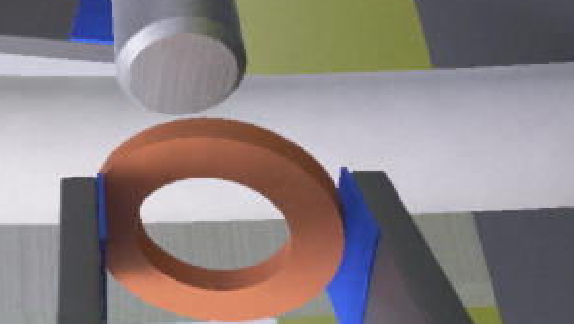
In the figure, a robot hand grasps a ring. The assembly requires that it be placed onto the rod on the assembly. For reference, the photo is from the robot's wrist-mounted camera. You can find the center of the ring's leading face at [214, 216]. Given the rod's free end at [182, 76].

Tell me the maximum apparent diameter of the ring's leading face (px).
253 px
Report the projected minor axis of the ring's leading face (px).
181 px
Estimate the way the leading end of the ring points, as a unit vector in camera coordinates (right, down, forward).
[0.23, -0.64, 0.73]
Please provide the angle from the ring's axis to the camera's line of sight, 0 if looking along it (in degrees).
44°
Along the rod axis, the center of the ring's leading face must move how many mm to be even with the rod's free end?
28.5 mm
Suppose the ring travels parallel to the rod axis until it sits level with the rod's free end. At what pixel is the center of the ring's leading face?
[196, 95]
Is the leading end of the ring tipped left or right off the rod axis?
right
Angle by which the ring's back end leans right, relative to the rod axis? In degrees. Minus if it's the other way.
-12
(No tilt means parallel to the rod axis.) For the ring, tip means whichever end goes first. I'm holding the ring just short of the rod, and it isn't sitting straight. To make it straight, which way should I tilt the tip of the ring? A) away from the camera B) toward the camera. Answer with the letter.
B
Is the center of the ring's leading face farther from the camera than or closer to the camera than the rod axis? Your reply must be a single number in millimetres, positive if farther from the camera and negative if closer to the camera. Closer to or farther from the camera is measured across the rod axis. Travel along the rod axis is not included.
5.3
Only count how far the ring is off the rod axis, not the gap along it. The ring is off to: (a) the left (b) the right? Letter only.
b
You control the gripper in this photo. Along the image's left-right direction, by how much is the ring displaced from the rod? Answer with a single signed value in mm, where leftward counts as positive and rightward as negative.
-2.1 mm
